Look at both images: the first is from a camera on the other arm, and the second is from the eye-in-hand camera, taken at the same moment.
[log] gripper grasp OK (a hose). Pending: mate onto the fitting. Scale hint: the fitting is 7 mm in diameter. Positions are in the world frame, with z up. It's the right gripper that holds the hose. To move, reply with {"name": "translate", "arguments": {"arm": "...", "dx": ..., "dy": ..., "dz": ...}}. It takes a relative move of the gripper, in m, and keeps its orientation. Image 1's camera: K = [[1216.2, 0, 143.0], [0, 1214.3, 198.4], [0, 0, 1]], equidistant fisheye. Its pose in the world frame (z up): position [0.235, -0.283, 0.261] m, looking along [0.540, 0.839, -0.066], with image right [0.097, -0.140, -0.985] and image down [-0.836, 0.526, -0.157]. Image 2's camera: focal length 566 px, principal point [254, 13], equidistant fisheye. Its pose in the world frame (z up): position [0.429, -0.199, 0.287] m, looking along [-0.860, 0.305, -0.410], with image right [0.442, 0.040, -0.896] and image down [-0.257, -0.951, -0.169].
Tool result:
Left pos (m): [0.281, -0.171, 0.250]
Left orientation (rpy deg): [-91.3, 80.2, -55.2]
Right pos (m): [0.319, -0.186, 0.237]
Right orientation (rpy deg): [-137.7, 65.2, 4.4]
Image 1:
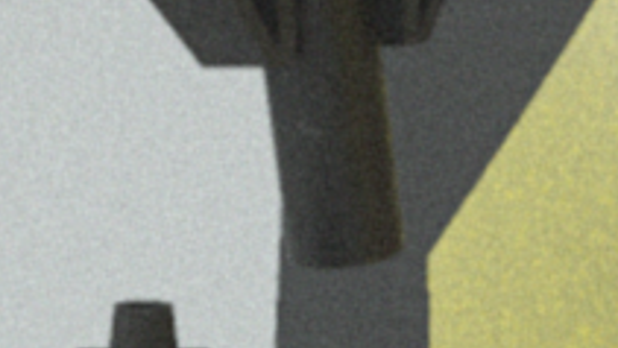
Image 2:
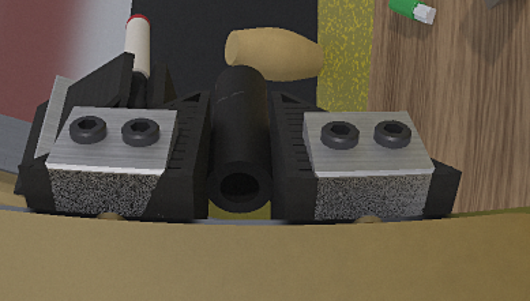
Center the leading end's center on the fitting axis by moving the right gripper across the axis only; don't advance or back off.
{"name": "translate", "arguments": {"arm": "right", "dx": -0.015, "dy": -0.013, "dz": 0.023}}
